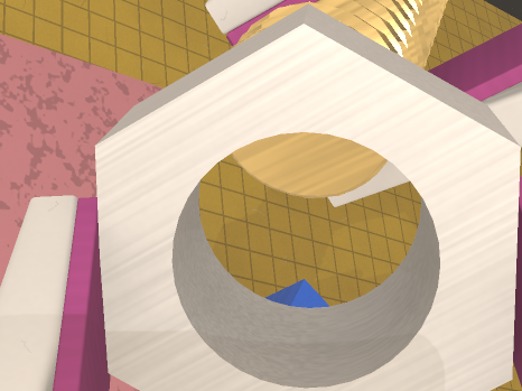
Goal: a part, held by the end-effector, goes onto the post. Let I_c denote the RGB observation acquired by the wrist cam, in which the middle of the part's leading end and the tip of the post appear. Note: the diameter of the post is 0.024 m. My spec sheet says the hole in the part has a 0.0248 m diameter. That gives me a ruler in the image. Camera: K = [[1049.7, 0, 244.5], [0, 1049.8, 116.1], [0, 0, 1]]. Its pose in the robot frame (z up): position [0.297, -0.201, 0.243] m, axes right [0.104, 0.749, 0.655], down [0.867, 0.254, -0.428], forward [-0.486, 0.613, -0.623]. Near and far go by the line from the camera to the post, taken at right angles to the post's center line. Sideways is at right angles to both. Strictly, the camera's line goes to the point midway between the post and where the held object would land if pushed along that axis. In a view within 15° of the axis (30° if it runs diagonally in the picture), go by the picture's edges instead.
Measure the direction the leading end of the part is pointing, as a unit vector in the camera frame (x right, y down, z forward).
[0.08, -0.19, 0.98]

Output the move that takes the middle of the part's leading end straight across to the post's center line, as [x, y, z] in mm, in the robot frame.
[-3.9, -4.5, 0.5]

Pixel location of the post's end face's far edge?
(269, 184)

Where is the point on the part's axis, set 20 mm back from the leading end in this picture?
(304, 261)

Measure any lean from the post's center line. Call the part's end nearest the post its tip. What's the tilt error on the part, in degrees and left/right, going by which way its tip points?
5° left

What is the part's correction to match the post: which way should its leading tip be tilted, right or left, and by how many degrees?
Right, 5 degrees

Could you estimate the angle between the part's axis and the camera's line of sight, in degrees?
16 degrees

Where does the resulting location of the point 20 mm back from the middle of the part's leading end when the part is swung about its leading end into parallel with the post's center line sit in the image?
(261, 306)

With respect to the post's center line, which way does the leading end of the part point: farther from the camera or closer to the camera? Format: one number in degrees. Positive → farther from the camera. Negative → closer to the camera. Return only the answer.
18

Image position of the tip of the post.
(302, 116)

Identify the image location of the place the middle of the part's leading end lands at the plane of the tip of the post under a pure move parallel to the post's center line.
(330, 155)

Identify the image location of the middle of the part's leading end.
(309, 202)

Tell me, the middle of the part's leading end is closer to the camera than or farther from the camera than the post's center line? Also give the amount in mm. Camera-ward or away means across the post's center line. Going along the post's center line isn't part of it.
Farther, 3 mm

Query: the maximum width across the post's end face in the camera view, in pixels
181 px

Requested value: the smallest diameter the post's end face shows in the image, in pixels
158 px

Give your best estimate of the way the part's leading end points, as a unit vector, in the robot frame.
[-0.64, 0.61, -0.47]
